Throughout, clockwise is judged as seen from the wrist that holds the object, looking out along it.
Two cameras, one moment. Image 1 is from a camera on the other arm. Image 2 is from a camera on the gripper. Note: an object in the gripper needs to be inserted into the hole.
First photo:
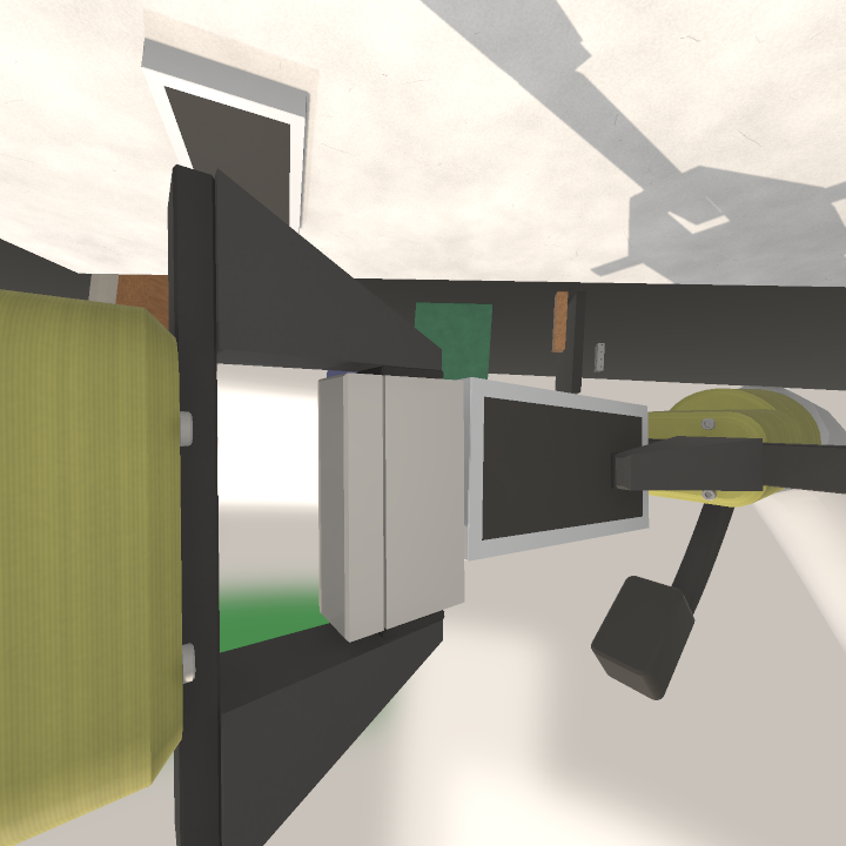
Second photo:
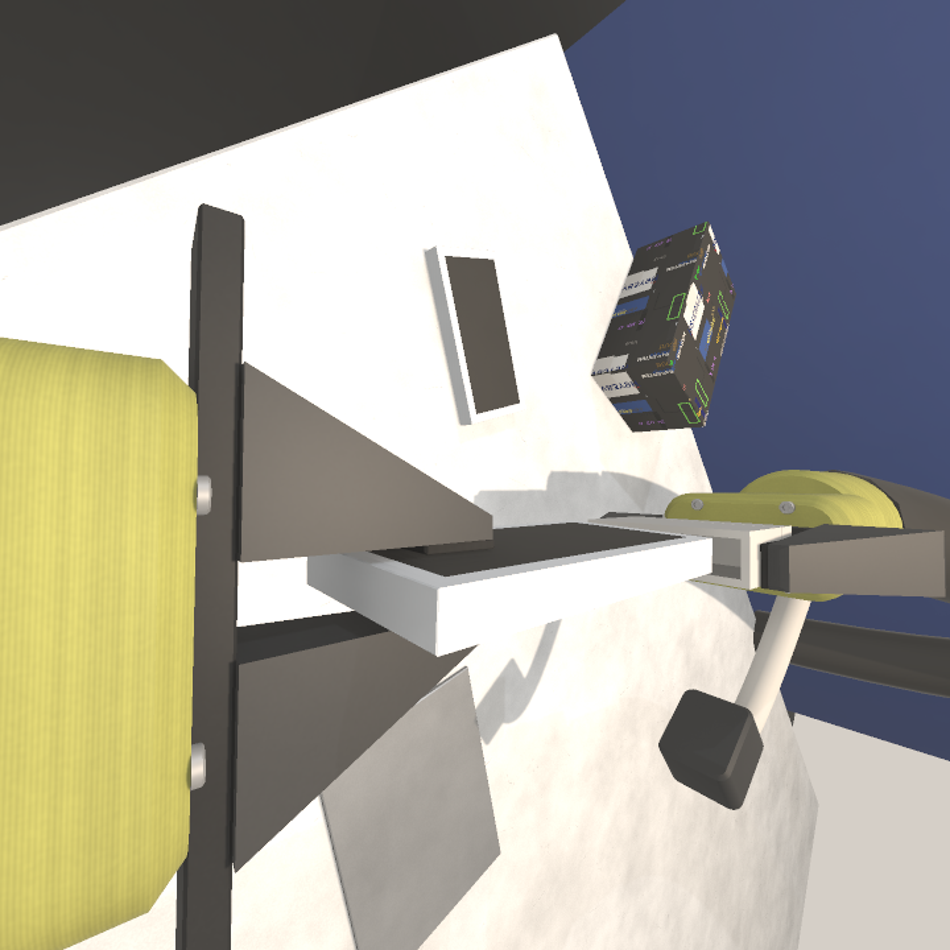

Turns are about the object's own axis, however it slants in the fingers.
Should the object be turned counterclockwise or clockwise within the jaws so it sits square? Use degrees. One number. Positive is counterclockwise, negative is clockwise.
+3
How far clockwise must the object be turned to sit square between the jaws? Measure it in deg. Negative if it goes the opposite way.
-3
